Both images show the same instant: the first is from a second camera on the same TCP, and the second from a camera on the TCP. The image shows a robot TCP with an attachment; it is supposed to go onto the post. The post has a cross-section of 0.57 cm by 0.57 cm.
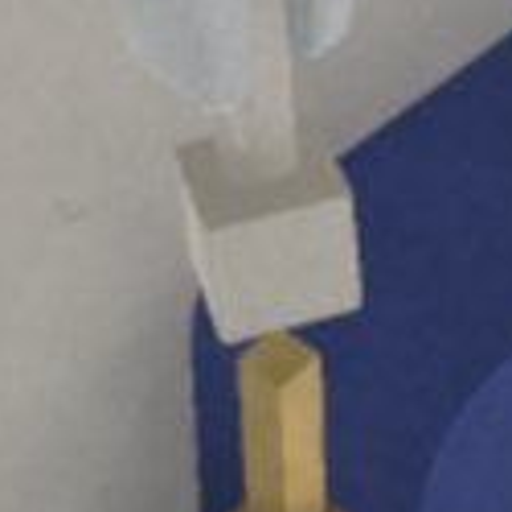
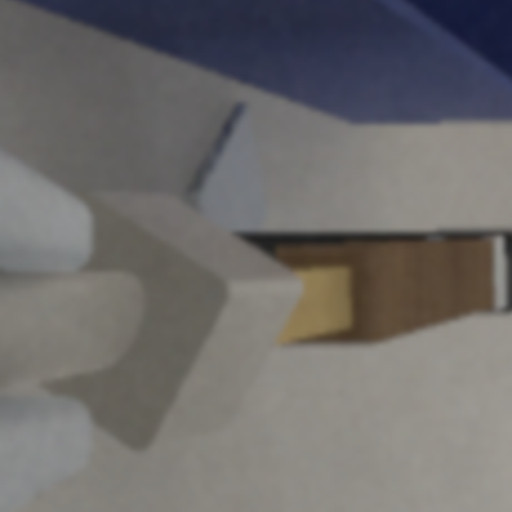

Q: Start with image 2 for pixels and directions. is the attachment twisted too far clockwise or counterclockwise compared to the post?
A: clockwise
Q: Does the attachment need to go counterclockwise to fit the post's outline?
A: Yes
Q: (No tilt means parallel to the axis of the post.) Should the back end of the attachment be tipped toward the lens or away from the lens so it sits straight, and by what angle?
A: Toward the lens, 6°
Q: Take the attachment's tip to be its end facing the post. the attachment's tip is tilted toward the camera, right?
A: yes
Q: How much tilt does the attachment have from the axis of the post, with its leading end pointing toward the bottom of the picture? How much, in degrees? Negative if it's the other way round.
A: 1
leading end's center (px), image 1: [274, 281]
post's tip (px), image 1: [279, 356]
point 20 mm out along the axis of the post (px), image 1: [272, 207]
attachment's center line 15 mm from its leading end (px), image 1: [257, 154]
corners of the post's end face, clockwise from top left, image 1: [238, 358], [277, 325], [319, 355], [280, 389]
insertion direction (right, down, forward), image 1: [0.04, 0.82, 0.56]
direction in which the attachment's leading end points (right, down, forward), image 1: [0.12, 0.86, 0.49]
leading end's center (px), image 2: [195, 313]
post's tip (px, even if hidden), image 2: [241, 309]
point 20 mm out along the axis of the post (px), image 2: [153, 324]
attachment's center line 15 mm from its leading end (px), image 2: [98, 322]
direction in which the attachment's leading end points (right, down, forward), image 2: [0.32, -0.07, 0.95]
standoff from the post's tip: 10.0 mm
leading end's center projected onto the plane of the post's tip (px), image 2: [236, 306]
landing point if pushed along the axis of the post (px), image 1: [277, 353]
